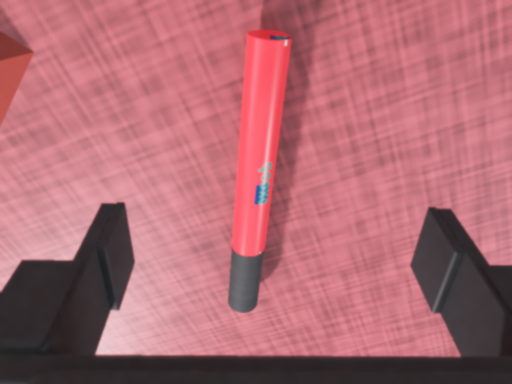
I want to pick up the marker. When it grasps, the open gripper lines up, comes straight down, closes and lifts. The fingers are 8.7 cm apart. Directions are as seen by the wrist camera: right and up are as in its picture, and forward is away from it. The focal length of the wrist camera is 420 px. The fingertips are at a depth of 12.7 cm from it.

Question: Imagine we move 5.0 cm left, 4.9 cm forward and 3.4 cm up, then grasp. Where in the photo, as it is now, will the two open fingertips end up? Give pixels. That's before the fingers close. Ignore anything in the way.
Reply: [47, 138] and [255, 143]

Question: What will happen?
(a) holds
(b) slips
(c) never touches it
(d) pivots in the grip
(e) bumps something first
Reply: e

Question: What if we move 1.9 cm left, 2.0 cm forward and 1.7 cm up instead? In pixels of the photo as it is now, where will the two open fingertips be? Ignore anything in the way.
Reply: [92, 178] and [341, 183]

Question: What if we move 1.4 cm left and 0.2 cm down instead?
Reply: [82, 239] and [370, 243]

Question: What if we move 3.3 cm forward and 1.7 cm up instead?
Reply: [156, 180] and [385, 184]
